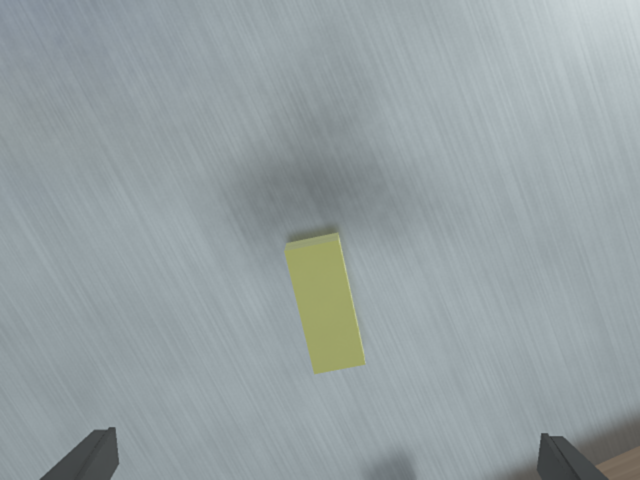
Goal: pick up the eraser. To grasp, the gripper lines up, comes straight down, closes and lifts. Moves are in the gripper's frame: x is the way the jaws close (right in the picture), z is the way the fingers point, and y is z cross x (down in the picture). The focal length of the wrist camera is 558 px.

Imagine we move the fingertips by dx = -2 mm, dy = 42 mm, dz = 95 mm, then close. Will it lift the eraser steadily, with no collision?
No.

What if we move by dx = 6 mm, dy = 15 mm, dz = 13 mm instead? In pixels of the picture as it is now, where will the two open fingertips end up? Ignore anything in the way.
(162, 464) and (538, 470)

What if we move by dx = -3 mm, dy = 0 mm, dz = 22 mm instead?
(135, 398) and (500, 403)

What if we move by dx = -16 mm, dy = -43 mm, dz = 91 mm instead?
(153, 204) and (422, 206)

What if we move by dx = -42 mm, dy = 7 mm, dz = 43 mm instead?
(40, 382) and (357, 386)

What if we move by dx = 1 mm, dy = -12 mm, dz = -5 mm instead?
(110, 415) and (557, 421)

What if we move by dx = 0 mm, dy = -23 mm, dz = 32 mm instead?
(150, 311) and (507, 315)

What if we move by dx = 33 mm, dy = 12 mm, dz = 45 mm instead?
(268, 396) and (585, 400)
